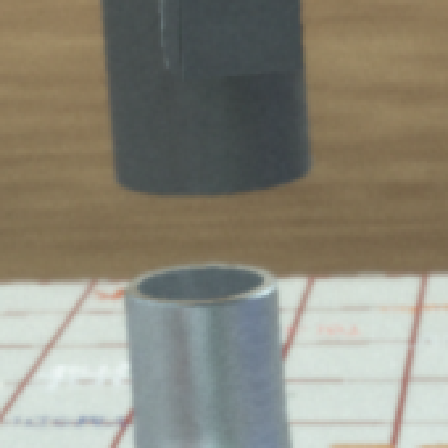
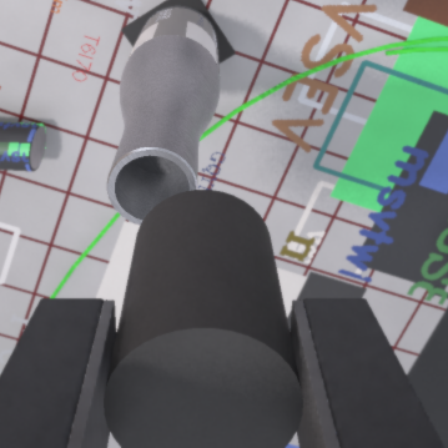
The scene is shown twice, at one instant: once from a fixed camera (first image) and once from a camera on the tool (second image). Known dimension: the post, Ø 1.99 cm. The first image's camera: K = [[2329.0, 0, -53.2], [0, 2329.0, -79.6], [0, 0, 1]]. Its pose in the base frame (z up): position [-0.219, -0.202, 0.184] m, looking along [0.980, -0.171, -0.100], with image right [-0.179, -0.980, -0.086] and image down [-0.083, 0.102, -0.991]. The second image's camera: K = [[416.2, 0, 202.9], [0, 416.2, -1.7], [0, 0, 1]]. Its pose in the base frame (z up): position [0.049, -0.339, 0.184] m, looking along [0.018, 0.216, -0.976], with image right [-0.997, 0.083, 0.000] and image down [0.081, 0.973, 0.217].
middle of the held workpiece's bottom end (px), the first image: (213, 174)
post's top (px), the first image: (200, 283)
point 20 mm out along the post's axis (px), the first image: (188, 130)
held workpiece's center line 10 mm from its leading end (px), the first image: (207, 94)
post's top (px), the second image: (152, 189)
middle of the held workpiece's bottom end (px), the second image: (203, 247)
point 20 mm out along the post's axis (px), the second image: (137, 267)
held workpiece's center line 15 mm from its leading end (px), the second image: (203, 331)
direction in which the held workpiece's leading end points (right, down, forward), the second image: [0.00, -0.22, 0.98]
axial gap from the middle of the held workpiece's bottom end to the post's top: 16.5 mm
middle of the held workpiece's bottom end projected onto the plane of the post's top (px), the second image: (203, 186)
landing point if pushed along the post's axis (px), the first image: (223, 304)

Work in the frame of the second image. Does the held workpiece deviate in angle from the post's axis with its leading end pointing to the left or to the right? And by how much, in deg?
0°

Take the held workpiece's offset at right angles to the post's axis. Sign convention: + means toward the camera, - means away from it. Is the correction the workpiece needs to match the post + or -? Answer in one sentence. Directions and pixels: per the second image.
The correction is -.

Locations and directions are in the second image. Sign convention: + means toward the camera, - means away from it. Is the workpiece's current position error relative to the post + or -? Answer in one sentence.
The error is +.
